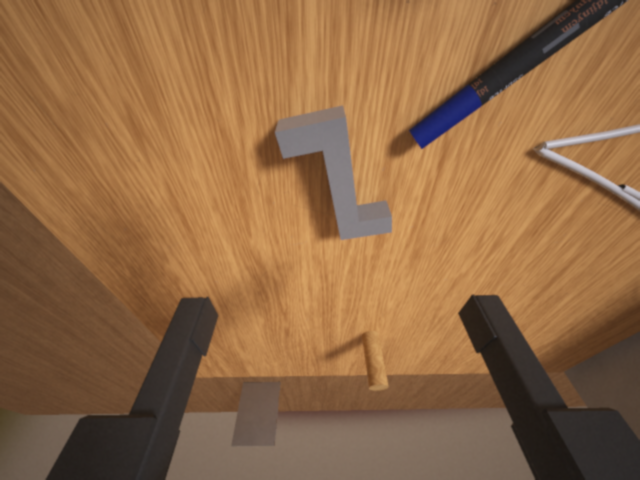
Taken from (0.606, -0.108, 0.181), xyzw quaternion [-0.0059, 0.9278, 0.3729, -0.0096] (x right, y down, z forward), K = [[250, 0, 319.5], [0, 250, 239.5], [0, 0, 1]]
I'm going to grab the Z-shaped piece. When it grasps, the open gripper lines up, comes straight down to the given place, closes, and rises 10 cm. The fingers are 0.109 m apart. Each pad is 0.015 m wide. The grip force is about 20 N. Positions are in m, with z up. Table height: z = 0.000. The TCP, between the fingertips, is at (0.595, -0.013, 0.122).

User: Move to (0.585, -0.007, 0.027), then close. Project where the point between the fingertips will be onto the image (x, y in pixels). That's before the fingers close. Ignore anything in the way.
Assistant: (344, 194)

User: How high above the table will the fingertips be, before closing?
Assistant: 0.027 m

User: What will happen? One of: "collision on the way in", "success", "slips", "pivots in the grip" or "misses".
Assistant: misses

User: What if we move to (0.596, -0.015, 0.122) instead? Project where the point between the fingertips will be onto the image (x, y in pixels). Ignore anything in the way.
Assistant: (339, 301)

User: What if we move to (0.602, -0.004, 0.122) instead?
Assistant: (324, 315)
